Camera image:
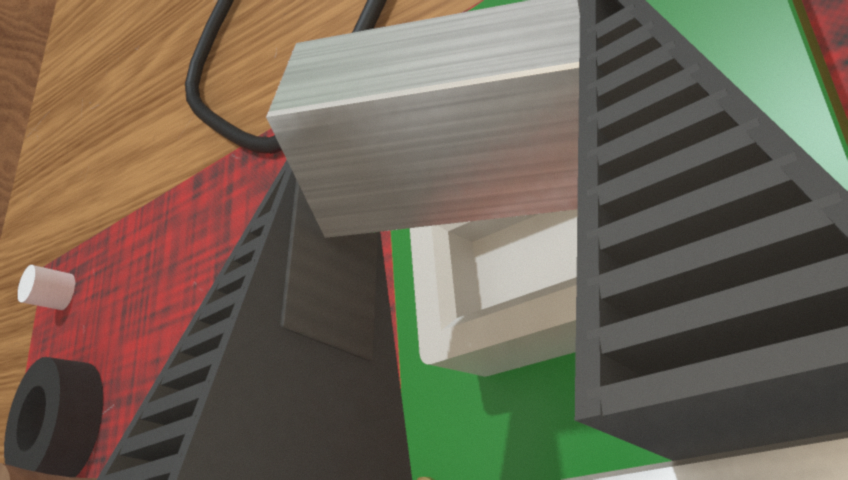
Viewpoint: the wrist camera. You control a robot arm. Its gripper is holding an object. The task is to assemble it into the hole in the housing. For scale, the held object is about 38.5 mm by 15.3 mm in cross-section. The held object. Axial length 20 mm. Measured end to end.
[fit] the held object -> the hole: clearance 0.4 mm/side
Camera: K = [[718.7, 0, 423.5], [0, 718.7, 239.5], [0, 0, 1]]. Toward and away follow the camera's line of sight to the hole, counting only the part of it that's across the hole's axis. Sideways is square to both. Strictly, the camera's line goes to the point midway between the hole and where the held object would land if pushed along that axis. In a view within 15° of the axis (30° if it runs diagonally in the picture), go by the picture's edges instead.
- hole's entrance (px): (541, 232)
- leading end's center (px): (472, 183)
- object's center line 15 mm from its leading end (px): (447, 89)
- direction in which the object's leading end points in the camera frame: [0.24, 0.69, 0.68]
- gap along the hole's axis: 20.4 mm
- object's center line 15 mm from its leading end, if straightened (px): (394, 142)
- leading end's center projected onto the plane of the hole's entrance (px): (553, 225)
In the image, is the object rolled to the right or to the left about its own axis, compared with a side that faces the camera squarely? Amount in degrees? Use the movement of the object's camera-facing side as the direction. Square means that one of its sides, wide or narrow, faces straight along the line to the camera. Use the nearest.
12° left
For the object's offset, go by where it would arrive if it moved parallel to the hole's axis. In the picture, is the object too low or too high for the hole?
It's too high in the picture.
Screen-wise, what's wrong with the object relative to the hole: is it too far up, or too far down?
It's too far up on the screen.
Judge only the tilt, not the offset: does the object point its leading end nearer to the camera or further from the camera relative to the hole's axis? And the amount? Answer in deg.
5° further
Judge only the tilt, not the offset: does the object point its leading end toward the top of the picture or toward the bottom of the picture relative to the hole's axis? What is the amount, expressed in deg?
34° down
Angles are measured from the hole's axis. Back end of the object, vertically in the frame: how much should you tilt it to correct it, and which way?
34°, down
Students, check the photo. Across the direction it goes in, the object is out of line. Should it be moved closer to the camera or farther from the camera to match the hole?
Farther
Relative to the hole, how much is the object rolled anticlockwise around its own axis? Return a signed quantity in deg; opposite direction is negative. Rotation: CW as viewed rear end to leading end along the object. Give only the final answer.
0
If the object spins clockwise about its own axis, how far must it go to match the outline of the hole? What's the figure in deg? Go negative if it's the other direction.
0
